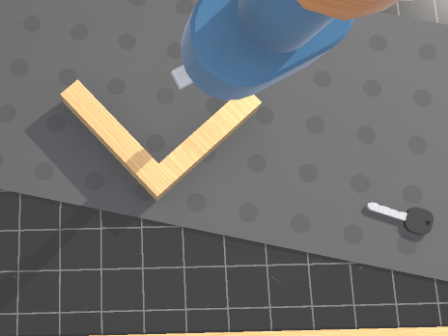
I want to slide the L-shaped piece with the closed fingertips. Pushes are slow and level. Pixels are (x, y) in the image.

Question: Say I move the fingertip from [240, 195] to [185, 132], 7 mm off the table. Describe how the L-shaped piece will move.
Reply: It slides, and turns counterclockwise by about 10° (seen from above).
